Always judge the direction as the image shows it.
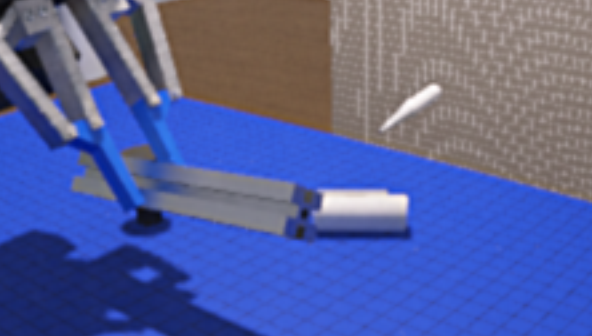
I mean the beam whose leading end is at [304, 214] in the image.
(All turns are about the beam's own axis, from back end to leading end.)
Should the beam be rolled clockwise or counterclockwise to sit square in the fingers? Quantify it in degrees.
counterclockwise, 30.5°

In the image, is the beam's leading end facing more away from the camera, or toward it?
toward
